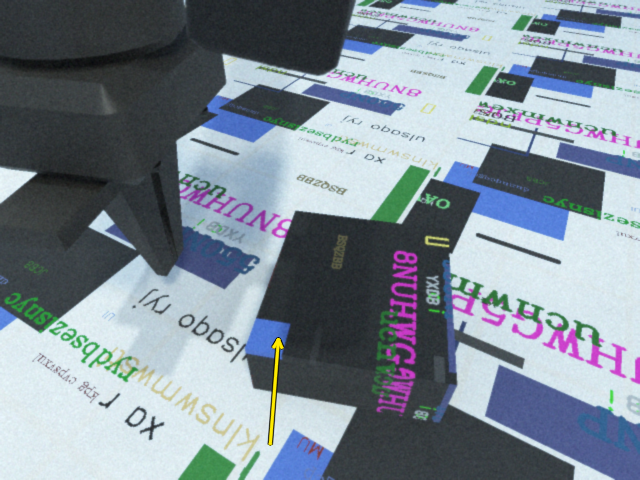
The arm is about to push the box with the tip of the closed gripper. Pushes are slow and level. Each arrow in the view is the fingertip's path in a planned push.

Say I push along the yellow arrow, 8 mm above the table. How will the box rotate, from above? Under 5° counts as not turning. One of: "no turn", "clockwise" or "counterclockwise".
clockwise
